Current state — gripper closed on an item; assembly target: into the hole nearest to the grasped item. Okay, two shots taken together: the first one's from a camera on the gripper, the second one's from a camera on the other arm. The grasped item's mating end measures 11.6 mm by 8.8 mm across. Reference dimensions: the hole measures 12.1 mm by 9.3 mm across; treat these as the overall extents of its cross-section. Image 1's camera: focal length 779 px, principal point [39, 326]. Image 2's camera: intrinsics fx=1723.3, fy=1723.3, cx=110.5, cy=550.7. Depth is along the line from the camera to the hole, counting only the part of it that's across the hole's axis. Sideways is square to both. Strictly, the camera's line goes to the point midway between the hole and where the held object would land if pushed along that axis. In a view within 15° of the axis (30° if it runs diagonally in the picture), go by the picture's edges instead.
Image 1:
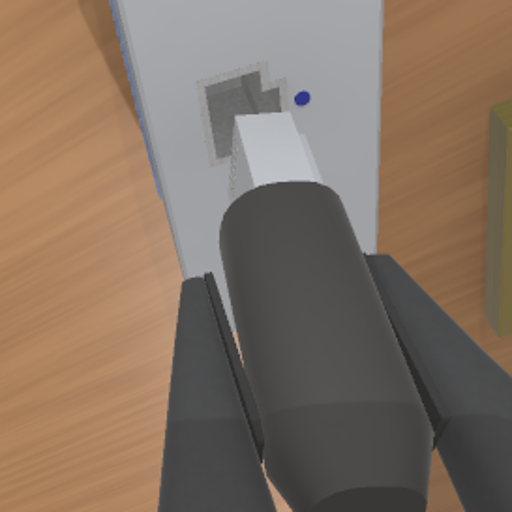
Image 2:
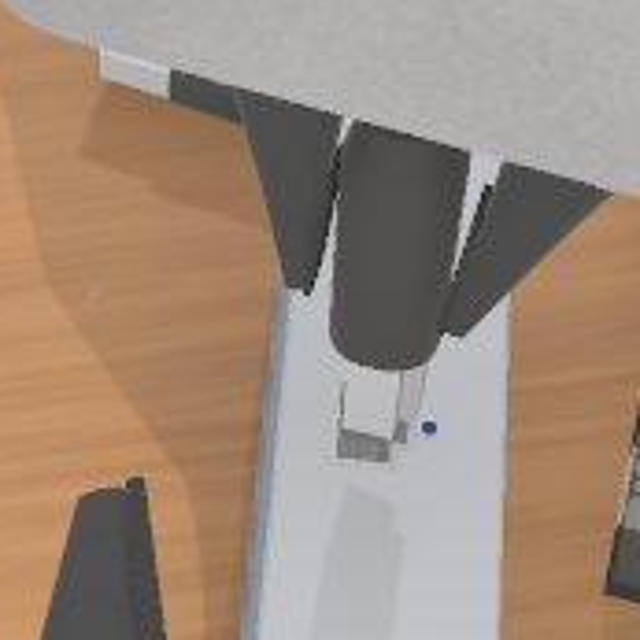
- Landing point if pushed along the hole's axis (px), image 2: [370, 427]
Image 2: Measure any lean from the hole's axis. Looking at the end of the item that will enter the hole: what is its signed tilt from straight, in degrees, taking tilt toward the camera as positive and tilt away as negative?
3°
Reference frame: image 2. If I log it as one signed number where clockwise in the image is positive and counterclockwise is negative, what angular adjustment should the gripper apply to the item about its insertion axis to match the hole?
-12°
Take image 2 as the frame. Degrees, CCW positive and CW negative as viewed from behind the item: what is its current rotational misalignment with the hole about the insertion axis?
-12°
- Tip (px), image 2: [378, 399]
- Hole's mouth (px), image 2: [365, 422]
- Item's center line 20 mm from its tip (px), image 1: [287, 256]
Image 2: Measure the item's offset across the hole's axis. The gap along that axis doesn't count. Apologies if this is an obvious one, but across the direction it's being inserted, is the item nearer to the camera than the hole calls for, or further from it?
nearer
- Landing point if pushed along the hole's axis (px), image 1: [243, 120]
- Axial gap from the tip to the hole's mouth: 7.3 mm
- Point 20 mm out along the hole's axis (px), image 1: [277, 214]
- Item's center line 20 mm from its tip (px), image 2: [389, 302]
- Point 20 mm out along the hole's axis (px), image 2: [386, 339]
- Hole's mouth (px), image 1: [237, 116]
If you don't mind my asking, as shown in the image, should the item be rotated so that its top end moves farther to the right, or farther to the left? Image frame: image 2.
Its top end should move 5° farther to the right.
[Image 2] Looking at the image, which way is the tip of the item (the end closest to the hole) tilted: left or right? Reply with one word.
right
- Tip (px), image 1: [257, 152]
